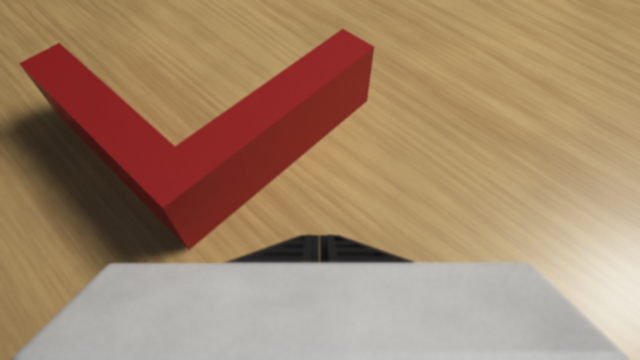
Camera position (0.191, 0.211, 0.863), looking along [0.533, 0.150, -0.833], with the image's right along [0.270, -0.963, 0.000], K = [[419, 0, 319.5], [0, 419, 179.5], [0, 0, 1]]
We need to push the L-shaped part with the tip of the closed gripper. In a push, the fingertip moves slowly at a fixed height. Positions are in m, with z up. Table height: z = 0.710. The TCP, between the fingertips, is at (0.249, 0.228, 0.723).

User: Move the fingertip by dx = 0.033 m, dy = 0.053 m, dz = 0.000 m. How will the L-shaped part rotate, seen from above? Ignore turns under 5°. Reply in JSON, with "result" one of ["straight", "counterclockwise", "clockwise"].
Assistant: {"result": "straight"}
